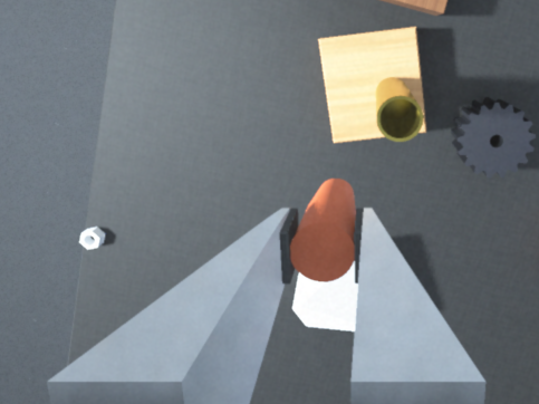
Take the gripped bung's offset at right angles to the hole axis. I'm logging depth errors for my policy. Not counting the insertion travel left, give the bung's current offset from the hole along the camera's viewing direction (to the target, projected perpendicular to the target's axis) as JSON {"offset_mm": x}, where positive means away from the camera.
{"offset_mm": 24.0}
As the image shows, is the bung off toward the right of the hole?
No
